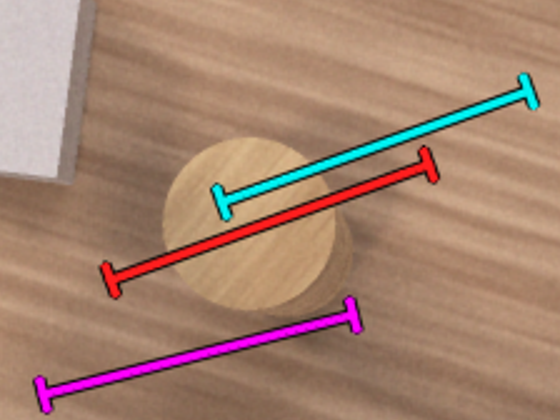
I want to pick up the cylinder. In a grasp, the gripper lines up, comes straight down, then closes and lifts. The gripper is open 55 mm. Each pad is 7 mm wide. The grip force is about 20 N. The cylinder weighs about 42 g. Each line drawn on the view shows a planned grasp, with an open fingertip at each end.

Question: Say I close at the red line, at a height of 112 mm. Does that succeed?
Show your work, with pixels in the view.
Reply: Open fingertips: (110, 280) and (428, 164)
Way in: clear.
The fingers overlap it by 5 mm from their tips.
Width at the pads: 27 mm
Once gripped, the pads press on it head-on.
Weight: about 42 g
Center of mass: (271, 239), 1 mm horizontally from the middle of where it's gripped
The pads can hold that.
Answer: Yes.
